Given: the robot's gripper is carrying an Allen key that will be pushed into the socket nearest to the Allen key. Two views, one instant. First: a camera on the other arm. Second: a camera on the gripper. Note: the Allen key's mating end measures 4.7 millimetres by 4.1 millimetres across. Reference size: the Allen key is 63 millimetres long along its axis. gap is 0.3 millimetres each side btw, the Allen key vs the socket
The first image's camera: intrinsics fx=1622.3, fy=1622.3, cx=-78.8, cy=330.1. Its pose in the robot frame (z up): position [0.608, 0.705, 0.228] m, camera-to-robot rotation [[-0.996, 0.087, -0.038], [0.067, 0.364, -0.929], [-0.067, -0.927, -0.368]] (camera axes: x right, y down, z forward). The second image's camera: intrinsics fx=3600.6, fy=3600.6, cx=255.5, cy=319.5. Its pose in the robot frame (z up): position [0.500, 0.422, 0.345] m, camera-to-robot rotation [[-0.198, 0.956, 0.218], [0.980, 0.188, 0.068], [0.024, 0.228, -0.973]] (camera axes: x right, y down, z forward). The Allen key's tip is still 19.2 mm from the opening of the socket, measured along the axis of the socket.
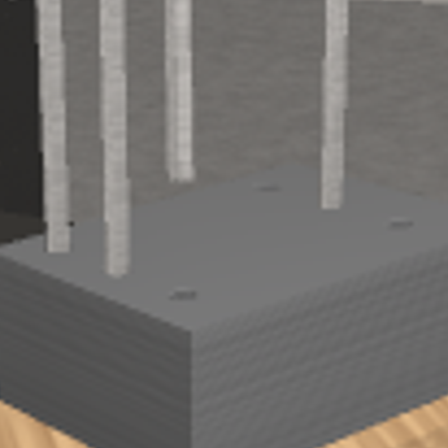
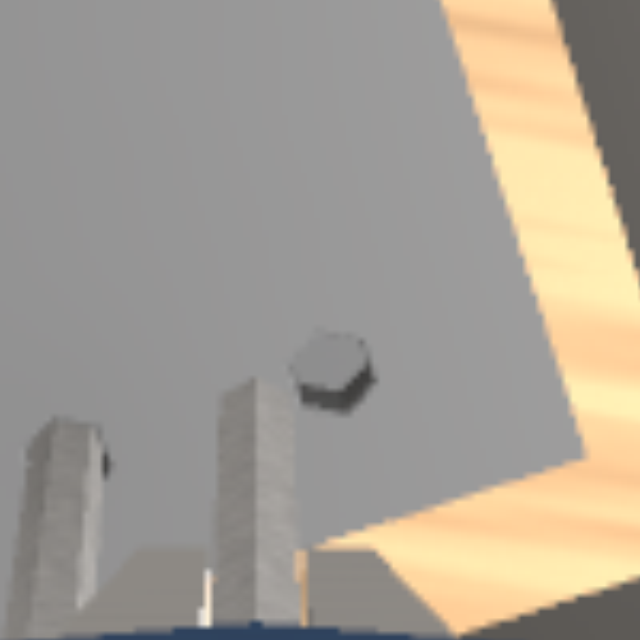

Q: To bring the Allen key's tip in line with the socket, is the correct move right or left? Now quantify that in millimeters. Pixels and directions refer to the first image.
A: left, 0.1 mm
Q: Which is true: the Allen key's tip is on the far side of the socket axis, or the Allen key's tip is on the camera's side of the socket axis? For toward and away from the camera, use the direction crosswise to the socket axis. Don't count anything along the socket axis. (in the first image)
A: far side
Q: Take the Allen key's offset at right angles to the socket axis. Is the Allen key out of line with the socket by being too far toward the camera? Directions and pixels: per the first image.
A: No
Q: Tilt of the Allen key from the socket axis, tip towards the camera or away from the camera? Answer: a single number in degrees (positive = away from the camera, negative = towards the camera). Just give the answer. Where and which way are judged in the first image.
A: -1
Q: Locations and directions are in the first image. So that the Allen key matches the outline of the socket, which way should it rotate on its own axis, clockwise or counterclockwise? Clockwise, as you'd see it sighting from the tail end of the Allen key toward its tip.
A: counterclockwise
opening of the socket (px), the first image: [181, 294]
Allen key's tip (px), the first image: [181, 179]
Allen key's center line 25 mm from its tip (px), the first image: [178, 35]
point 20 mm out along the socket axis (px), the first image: [180, 184]
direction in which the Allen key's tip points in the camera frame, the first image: [0.08, 0.93, 0.35]
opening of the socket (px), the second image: [331, 373]
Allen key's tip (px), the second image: [255, 415]
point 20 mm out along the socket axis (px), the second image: [346, 458]
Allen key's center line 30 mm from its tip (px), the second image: [255, 571]
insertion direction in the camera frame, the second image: [-0.02, -0.23, 0.97]
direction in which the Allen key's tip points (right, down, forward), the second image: [0.00, -0.23, 0.97]
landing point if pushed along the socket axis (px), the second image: [248, 337]
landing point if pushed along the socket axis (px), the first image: [182, 283]
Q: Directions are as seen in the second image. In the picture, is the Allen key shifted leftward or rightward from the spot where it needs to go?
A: It's shifted leftward.
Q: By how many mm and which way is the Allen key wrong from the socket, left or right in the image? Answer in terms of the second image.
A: 5.2 mm left
